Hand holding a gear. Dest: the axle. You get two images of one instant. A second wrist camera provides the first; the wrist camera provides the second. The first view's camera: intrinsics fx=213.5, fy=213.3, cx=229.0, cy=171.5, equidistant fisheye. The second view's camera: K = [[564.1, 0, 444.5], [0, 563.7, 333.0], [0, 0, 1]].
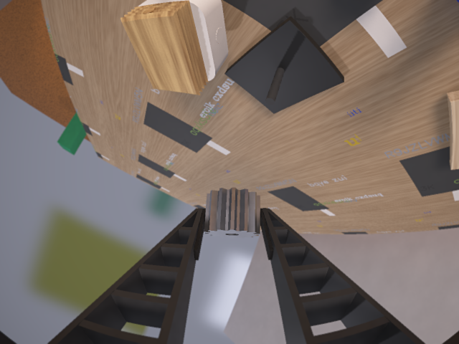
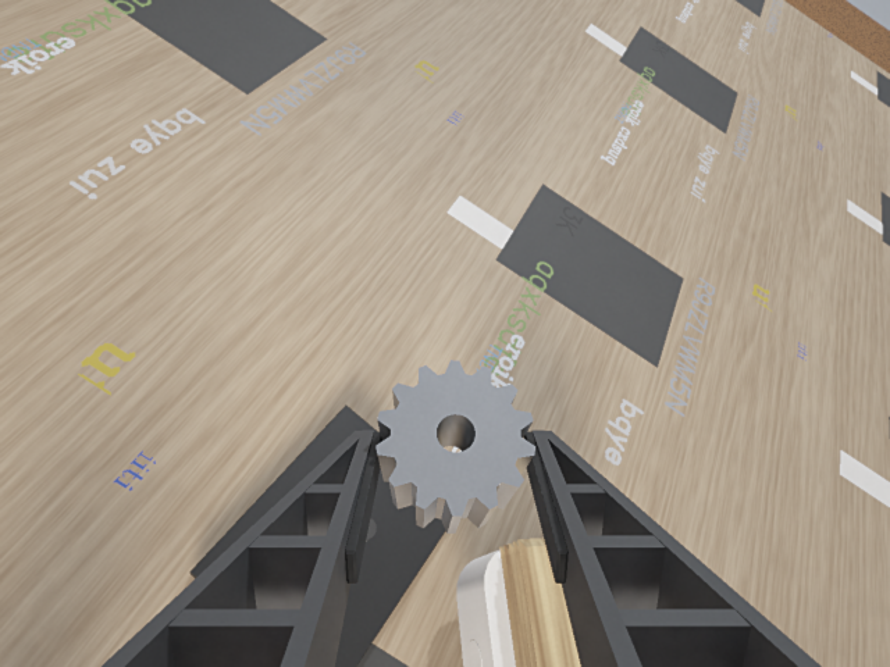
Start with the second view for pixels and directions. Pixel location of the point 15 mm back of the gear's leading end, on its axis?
[454, 439]

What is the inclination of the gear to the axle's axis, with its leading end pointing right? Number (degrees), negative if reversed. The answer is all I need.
18

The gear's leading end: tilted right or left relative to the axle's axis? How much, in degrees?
Right, 18°

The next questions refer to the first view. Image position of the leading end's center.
[233, 197]

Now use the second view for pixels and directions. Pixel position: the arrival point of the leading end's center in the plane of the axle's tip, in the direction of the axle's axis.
[370, 528]

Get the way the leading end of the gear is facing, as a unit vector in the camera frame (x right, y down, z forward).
[-0.04, 0.46, 0.89]

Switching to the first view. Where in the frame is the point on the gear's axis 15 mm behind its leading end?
[232, 227]

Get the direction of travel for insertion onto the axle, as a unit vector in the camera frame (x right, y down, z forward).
[0.34, -0.87, 0.36]

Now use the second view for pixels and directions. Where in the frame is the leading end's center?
[450, 462]

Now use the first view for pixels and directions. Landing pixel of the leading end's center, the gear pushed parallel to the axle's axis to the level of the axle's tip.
[268, 100]

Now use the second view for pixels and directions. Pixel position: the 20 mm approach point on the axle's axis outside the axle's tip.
[383, 512]

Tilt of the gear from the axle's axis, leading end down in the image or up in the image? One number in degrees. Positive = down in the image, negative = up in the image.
-3

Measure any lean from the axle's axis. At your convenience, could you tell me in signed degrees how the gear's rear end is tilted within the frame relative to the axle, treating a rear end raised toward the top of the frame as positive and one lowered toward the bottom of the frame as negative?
-3°

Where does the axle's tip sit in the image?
[366, 528]

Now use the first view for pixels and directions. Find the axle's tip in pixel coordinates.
[270, 101]

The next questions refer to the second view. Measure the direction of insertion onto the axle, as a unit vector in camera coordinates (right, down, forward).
[-0.34, 0.47, 0.81]

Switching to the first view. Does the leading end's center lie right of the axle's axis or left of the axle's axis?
Left

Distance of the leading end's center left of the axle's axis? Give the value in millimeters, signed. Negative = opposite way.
1.2

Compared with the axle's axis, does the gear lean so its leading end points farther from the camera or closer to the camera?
Farther

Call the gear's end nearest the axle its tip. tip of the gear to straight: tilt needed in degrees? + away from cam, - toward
-4°
